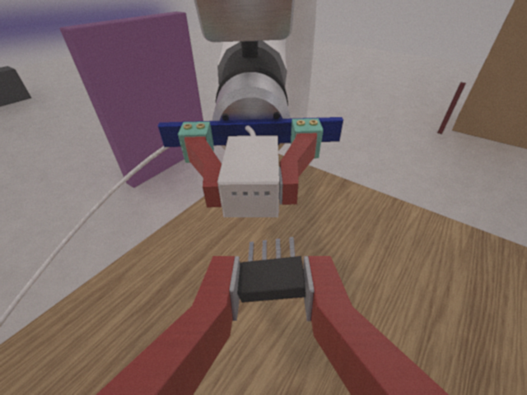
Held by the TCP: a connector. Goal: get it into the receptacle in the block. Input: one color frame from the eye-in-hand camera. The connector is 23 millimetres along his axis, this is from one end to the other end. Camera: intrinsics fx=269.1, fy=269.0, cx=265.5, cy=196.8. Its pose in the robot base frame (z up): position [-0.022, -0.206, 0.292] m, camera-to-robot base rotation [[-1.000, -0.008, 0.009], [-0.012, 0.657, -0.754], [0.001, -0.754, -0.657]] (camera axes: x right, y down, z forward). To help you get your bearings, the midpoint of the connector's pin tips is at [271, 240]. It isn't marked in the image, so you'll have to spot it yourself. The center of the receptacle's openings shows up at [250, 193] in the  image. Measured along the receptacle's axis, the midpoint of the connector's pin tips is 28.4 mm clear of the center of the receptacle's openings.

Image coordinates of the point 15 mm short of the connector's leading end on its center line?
[271, 274]
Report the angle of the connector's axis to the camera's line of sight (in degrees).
49°
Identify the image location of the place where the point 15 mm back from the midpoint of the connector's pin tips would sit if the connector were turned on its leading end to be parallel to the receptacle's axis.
[271, 275]
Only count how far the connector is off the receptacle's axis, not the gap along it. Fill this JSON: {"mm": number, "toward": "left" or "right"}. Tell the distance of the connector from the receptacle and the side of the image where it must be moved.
{"mm": 9.5, "toward": "left"}
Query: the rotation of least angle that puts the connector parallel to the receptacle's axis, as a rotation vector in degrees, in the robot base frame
[-1, 0, 0]
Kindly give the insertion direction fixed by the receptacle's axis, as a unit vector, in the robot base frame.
[0.00, -1.00, 0.00]
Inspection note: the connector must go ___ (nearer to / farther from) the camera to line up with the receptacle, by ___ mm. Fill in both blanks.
Farther from, 1.1 mm
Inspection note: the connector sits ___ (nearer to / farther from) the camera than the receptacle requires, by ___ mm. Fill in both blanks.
Nearer to, 1.1 mm
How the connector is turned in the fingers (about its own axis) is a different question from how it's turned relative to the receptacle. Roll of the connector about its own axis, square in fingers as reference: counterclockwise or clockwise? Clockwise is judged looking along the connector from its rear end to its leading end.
counterclockwise
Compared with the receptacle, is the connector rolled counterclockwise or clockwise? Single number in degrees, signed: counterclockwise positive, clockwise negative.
10
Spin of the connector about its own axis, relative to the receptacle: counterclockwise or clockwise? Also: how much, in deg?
counterclockwise, 10°
